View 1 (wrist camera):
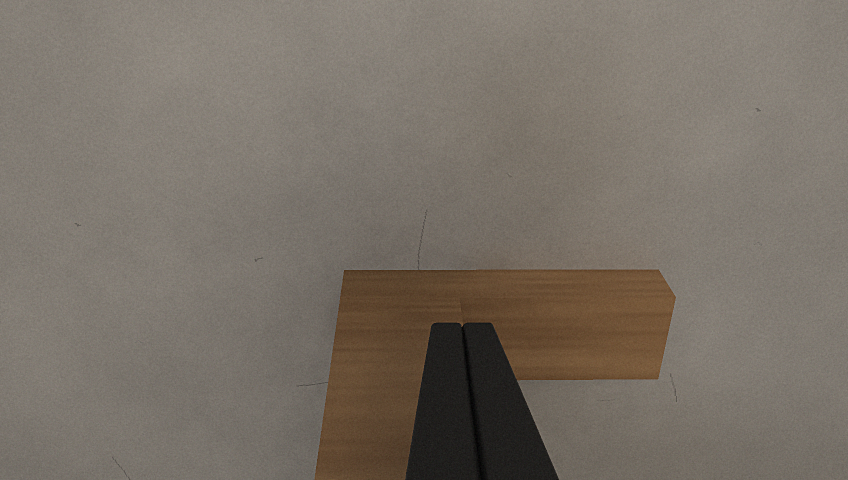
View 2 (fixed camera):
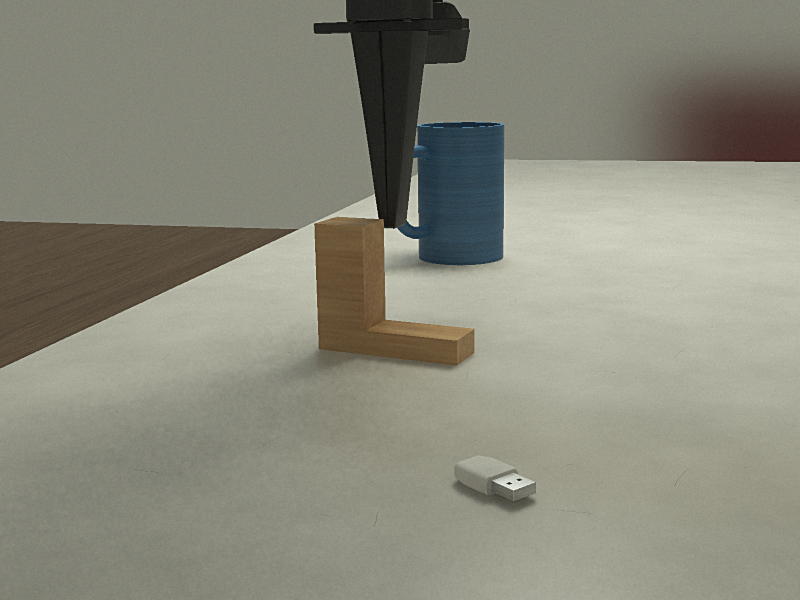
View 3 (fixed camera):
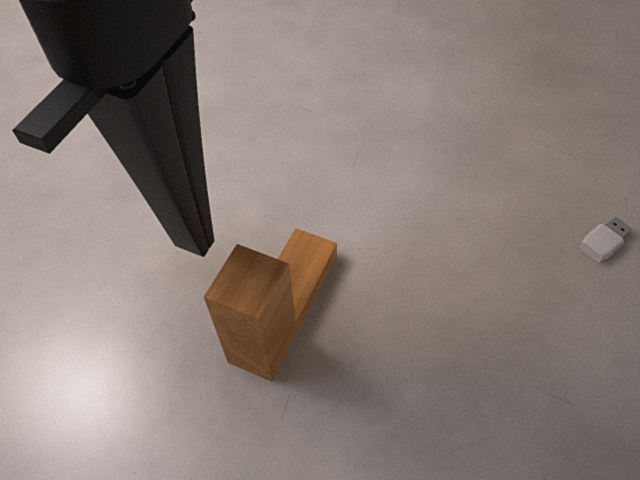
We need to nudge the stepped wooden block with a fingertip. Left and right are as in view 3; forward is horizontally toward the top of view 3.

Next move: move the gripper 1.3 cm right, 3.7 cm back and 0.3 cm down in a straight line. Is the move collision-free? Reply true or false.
false
